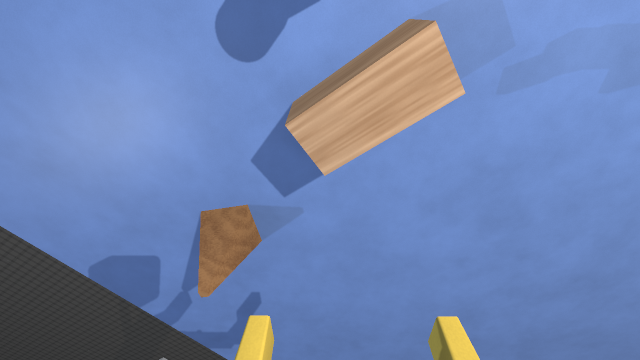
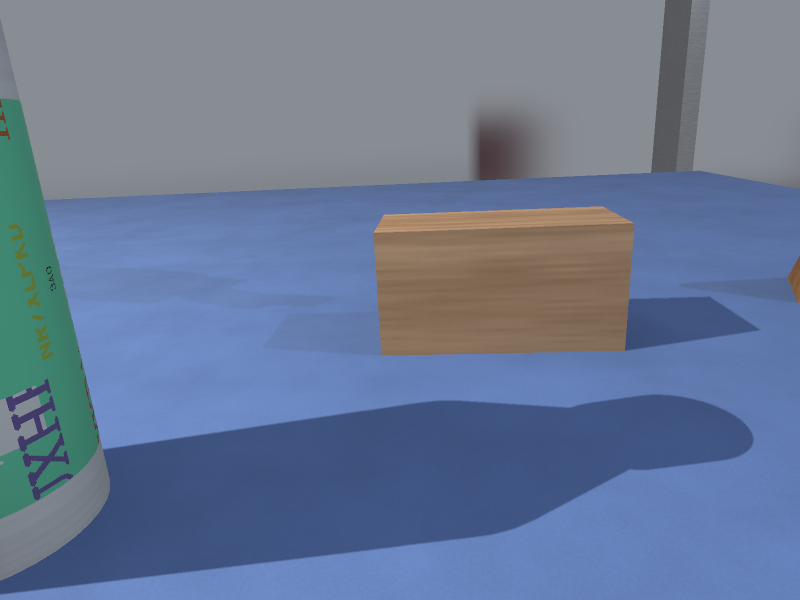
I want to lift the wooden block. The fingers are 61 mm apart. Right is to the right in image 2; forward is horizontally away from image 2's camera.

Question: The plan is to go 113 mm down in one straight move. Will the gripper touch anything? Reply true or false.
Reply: false
